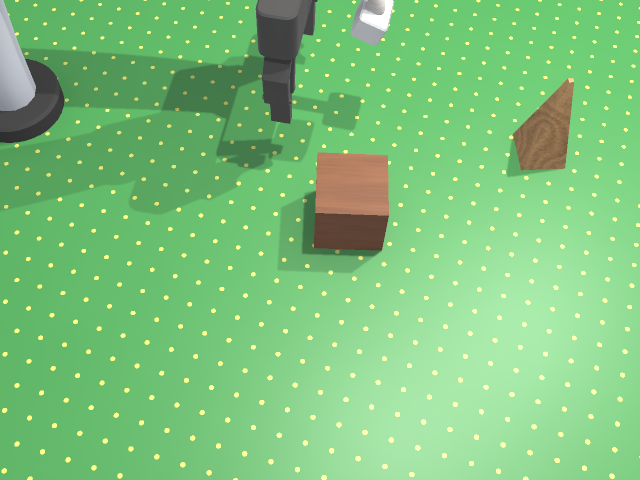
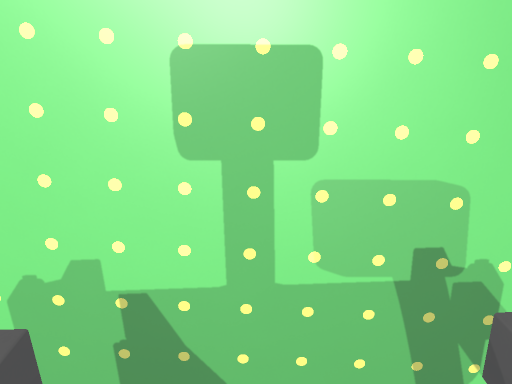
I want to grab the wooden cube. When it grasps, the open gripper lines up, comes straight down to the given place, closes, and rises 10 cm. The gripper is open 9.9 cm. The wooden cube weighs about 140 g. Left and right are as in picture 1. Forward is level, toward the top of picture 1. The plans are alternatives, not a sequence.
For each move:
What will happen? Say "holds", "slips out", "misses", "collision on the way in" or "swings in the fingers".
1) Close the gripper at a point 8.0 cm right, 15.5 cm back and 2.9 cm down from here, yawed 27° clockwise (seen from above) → slips out
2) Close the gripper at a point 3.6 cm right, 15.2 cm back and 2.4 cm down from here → collision on the way in
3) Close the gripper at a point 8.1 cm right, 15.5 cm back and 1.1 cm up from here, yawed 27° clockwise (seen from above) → slips out
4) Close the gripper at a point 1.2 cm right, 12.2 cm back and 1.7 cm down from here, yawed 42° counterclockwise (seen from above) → collision on the way in
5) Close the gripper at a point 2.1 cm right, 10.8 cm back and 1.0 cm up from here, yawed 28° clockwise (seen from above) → slips out
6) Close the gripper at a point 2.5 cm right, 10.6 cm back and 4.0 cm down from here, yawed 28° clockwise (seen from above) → slips out
